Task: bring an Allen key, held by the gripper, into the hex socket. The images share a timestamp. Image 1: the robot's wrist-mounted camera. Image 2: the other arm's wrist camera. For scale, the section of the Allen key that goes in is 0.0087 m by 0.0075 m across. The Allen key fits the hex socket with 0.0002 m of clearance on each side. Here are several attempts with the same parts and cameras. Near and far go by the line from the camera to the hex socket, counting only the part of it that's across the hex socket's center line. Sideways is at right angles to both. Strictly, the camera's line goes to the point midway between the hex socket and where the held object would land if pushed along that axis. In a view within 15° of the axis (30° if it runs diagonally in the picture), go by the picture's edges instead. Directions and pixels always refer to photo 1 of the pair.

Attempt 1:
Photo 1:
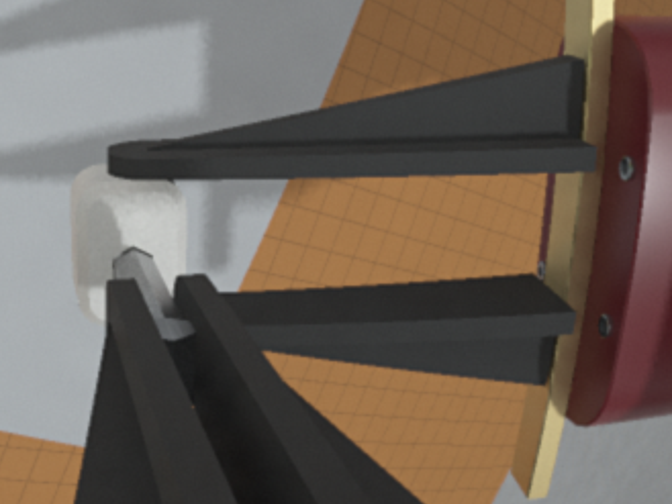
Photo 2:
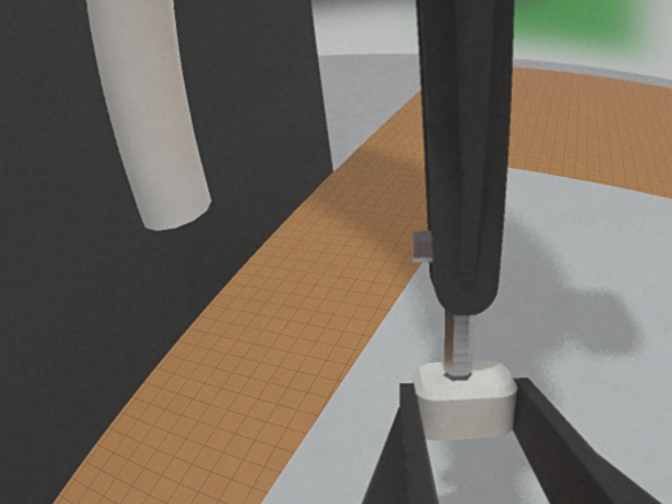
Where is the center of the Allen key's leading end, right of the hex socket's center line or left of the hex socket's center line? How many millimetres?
0 mm
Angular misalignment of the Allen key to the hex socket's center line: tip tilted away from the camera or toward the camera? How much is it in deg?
0°
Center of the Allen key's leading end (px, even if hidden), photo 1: (133, 269)

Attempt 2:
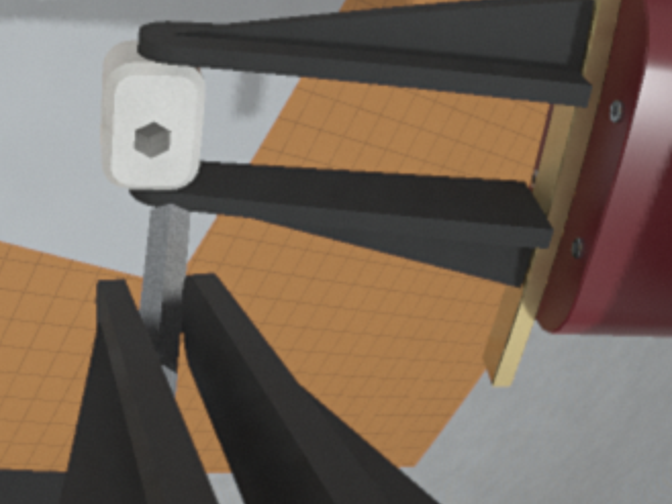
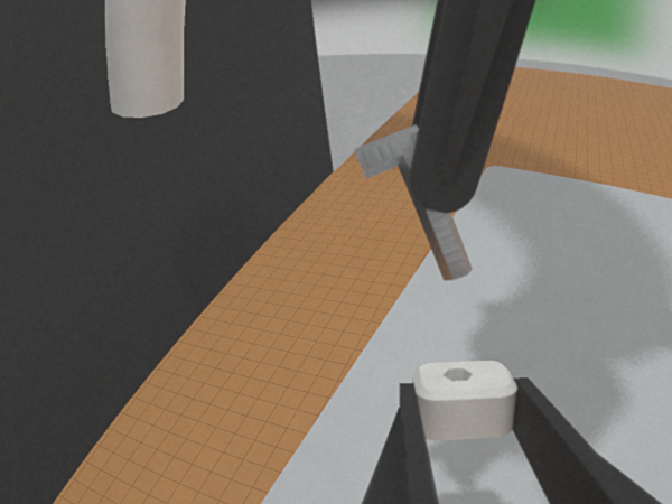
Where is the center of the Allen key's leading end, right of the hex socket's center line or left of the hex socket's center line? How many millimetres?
Right, 1 mm
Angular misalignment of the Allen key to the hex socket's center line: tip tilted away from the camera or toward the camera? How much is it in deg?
Toward, 19°
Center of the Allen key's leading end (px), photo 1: (170, 216)
